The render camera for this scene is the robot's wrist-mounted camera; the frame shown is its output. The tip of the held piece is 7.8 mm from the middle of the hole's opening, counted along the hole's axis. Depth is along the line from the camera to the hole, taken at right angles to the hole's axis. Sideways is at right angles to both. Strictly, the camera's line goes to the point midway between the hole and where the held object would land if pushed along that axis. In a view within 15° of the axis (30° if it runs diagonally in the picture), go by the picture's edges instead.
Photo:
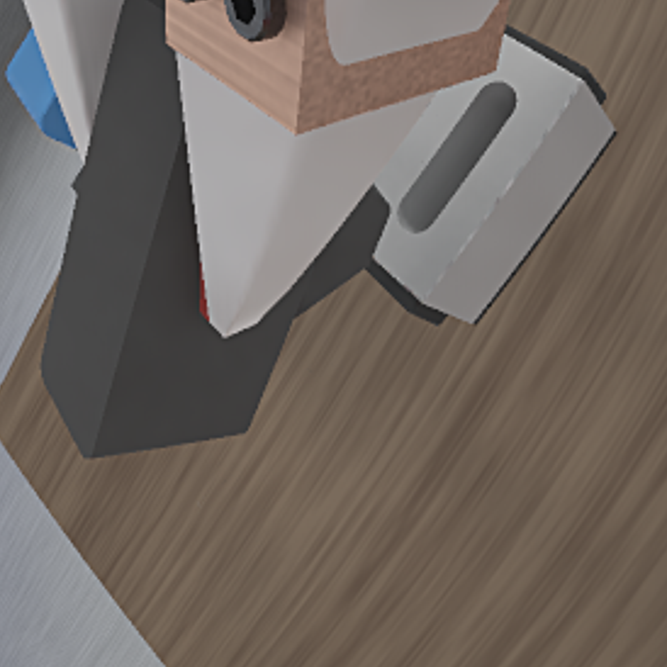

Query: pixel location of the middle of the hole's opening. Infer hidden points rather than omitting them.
x=456, y=156
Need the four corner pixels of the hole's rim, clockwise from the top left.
x=490, y=74, x=524, y=95, x=419, y=241, x=389, y=215
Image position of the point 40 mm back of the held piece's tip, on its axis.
x=143, y=240
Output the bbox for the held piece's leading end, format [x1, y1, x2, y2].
[357, 199, 393, 270]
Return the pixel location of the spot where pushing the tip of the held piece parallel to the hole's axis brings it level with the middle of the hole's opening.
x=398, y=246
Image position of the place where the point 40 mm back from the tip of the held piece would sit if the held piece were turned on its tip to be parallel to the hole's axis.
x=206, y=150
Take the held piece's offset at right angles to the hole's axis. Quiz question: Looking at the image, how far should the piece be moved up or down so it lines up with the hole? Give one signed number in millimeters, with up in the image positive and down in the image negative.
+17.2 mm
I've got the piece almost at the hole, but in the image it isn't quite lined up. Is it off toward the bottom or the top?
bottom
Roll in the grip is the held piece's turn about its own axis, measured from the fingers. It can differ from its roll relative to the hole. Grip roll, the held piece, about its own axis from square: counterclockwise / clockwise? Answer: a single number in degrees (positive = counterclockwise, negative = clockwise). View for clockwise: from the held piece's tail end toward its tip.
1
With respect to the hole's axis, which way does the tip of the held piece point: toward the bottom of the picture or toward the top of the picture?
Up
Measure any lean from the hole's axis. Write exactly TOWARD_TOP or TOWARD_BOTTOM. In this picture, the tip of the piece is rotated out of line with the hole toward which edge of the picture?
TOWARD_TOP
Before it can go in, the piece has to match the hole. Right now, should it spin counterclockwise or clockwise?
clockwise
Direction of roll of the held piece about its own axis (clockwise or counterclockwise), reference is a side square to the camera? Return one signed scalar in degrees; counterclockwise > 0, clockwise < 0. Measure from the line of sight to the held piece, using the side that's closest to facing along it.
-32
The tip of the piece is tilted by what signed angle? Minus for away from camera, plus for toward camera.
+6°
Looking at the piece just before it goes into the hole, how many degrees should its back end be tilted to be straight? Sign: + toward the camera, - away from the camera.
+6°
